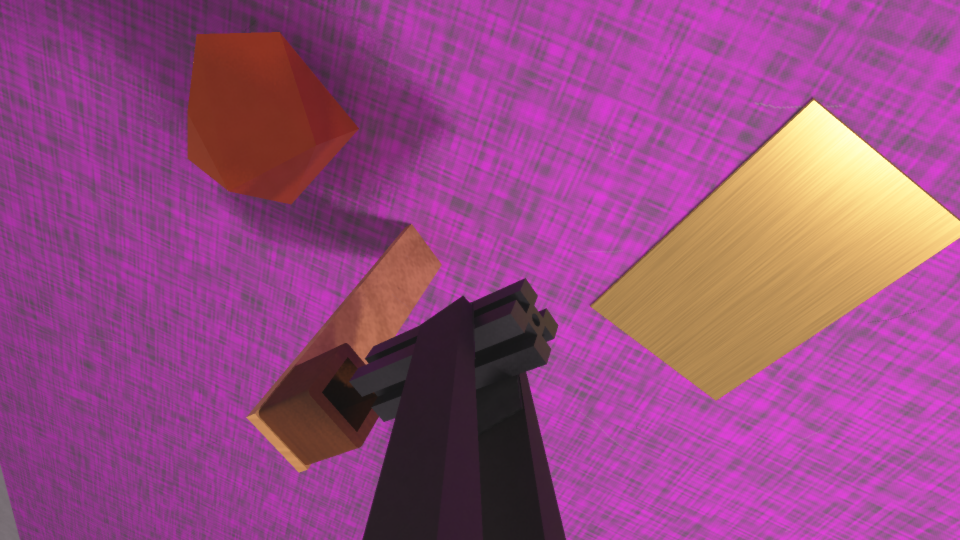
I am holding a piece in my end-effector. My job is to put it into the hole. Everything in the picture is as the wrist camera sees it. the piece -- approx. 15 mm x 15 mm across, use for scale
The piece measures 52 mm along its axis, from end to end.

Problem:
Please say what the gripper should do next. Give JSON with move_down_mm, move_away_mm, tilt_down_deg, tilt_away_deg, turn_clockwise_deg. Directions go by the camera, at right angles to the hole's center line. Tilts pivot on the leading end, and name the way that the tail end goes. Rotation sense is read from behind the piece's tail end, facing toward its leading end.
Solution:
{"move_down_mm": 0.0, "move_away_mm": 0.1, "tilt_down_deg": 0, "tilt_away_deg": 0, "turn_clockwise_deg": 0}
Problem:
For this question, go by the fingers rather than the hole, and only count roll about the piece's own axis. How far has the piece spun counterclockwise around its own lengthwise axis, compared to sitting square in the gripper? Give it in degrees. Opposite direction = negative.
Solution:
-7
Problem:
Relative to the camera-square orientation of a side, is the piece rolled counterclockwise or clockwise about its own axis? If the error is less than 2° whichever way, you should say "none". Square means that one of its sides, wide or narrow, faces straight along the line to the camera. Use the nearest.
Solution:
counterclockwise
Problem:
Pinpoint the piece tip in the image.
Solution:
[378, 383]
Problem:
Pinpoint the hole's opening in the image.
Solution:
[352, 393]
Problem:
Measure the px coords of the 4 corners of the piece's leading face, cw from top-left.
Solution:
[373, 346], [405, 384], [383, 422], [348, 381]
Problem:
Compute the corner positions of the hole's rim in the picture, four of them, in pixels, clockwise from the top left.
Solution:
[347, 356], [379, 394], [357, 432], [321, 392]
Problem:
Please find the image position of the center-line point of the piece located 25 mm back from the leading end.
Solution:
[447, 355]
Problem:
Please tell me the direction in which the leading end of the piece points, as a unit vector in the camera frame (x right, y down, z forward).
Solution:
[-0.78, 0.37, 0.50]
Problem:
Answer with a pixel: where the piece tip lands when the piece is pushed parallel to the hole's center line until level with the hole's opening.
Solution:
[352, 393]
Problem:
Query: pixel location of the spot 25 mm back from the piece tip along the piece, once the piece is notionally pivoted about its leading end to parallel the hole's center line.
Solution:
[447, 355]
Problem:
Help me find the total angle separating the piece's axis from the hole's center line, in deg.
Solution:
0°
